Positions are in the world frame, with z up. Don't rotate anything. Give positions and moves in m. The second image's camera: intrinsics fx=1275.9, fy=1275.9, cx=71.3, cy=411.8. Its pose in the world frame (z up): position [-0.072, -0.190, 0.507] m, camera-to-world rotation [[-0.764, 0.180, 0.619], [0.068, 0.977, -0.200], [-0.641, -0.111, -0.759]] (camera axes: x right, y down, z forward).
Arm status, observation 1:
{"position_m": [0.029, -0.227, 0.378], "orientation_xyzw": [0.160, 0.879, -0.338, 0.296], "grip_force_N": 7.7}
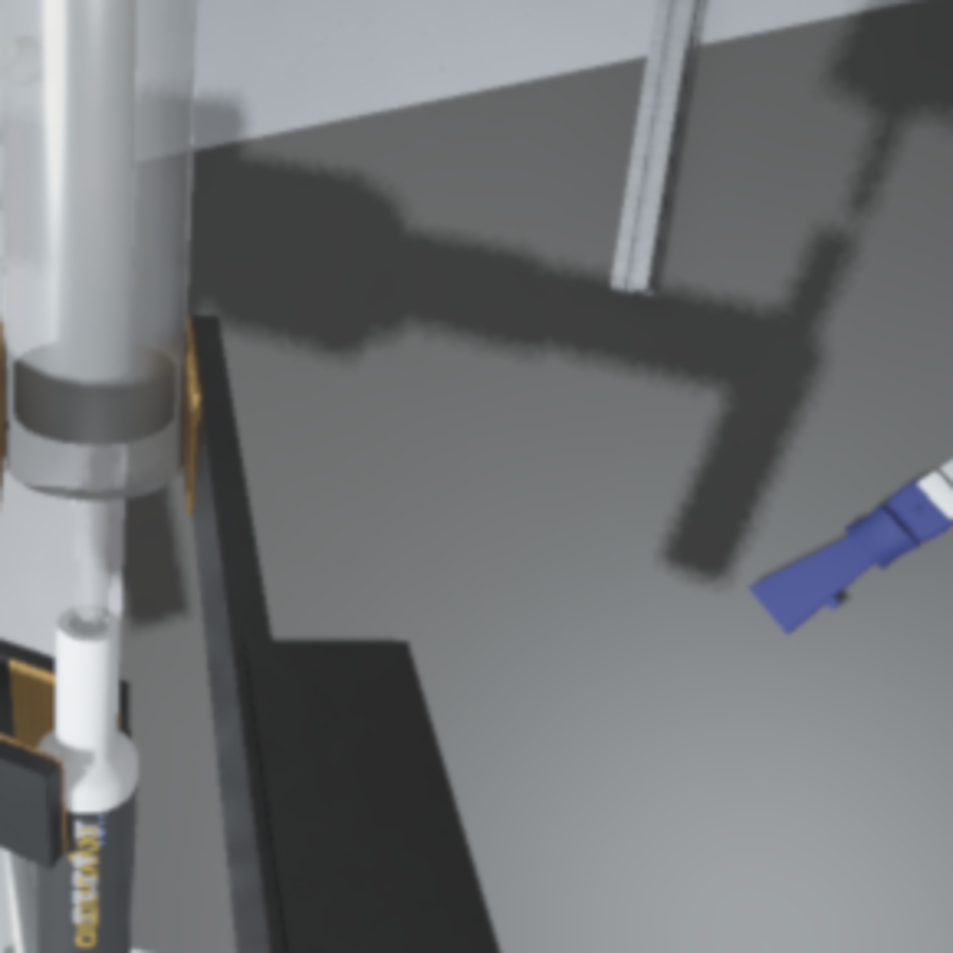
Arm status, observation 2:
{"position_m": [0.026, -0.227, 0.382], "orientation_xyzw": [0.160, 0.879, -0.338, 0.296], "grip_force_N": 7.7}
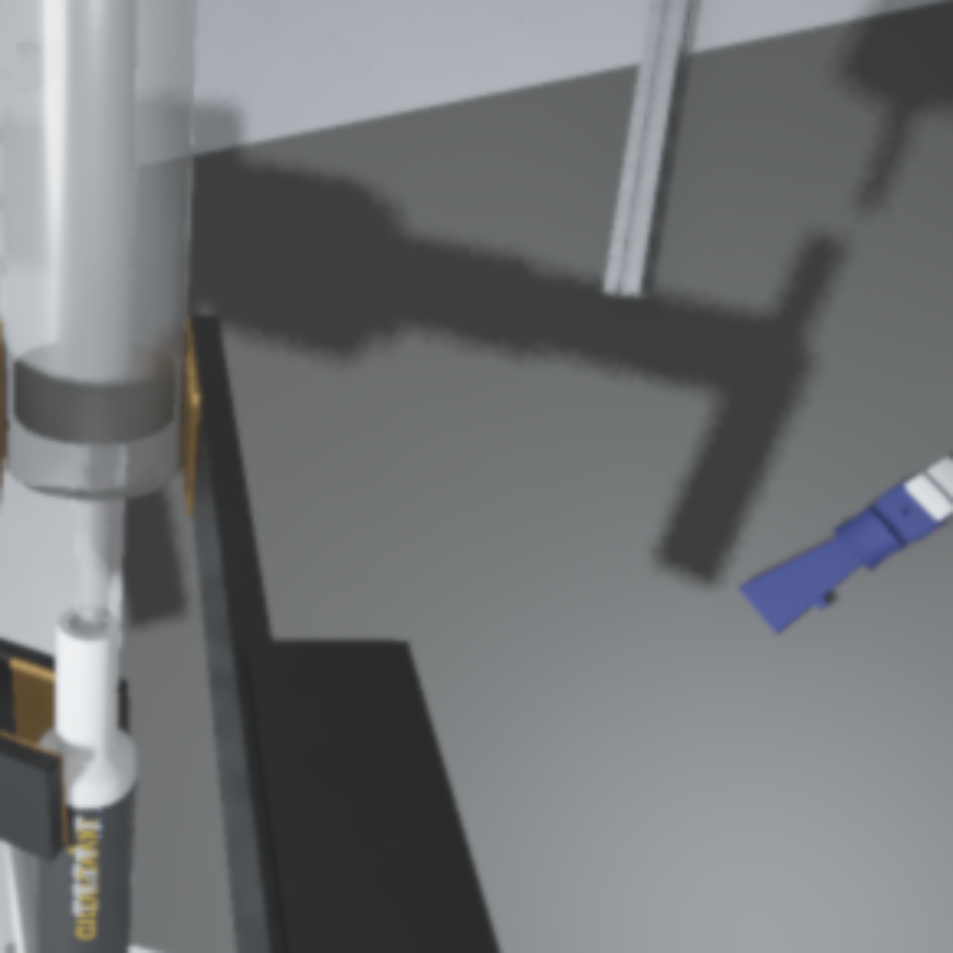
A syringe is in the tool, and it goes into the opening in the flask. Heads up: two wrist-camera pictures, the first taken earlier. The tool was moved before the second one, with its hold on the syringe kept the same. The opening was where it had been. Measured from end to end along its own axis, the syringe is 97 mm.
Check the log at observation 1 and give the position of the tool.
[0.029, -0.227, 0.378]
